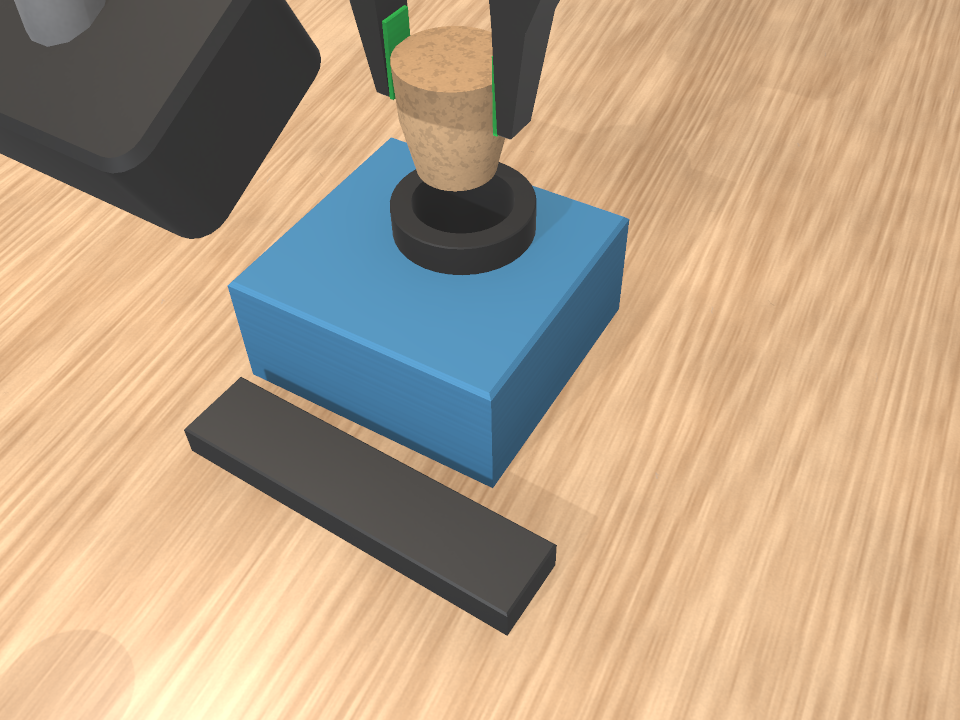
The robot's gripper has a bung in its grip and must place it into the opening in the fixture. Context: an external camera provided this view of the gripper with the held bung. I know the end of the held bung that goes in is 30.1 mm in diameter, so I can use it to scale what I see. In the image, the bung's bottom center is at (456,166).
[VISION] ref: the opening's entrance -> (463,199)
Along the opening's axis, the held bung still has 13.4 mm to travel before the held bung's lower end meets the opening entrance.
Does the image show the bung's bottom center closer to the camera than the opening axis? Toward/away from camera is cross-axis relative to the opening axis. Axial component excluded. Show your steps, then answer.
Bottom at (456,166), opening at (463,199)
Gap along the axis ≈ 13.4 mm
Pushed straight in, it lands at (458,204)
Its miss has a component of 4.1 px closer to the camera
Scale that way ≈ 2.15 px/mm
Offset = 4.1 / 2.15 = 1.9 mm
Answer: yes

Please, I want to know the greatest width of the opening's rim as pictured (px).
103

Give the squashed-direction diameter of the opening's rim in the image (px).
64

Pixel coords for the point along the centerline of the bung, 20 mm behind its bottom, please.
(454,104)

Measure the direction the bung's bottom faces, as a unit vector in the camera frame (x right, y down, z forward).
[0.01, 0.67, 0.74]
